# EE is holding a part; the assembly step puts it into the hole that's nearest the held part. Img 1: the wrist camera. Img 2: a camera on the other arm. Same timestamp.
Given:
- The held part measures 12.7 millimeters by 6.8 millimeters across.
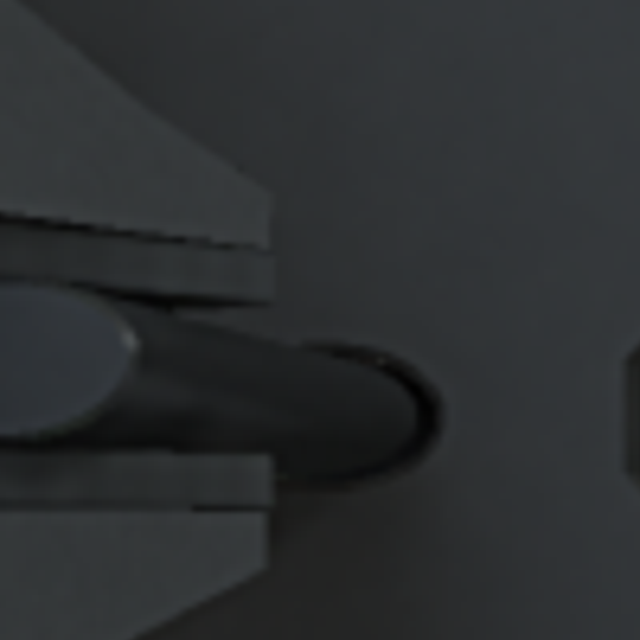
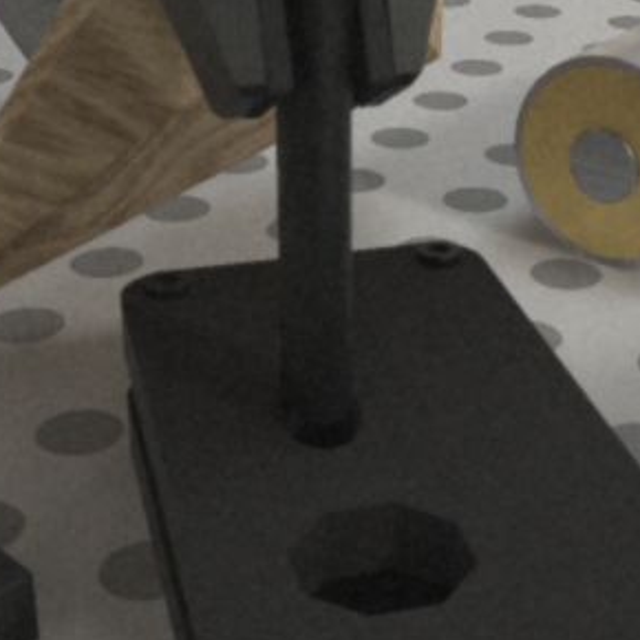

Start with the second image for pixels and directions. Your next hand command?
It's lined up and straight, so push it straight in.
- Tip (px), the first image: [311, 416]
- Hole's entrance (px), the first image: [323, 418]
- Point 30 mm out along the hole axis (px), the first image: [169, 393]
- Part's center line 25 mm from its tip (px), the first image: [184, 394]
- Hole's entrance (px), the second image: [317, 411]
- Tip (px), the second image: [316, 394]
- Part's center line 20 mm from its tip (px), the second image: [314, 213]
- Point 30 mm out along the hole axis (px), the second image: [313, 134]
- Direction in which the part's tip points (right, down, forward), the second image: [-0.03, 0.92, 0.40]
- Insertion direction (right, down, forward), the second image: [-0.03, 0.92, 0.40]
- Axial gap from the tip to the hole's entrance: 1.8 mm
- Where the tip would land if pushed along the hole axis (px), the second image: [316, 409]
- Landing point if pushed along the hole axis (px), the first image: [318, 418]
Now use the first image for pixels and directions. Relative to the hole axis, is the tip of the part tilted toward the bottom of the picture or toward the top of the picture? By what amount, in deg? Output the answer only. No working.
0°
